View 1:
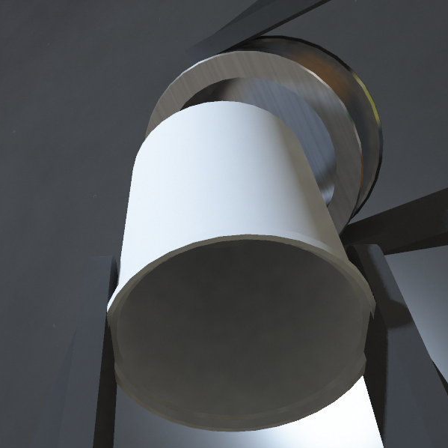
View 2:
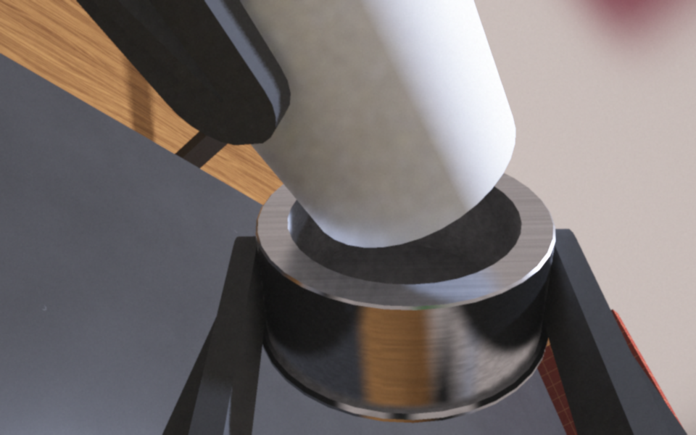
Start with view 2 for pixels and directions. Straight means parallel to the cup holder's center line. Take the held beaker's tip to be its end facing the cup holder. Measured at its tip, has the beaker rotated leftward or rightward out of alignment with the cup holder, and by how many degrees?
Rightward, 24°
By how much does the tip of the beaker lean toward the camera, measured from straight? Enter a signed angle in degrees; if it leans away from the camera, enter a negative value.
-16°
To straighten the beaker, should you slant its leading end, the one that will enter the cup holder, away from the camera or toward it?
toward
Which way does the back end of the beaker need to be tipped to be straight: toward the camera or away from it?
The back end needs to be tipped away from the camera.
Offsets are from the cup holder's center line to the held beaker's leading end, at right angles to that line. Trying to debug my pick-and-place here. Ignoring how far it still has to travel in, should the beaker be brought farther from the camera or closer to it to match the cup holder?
Closer
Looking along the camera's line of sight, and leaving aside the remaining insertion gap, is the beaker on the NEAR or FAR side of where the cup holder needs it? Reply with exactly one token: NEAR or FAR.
FAR
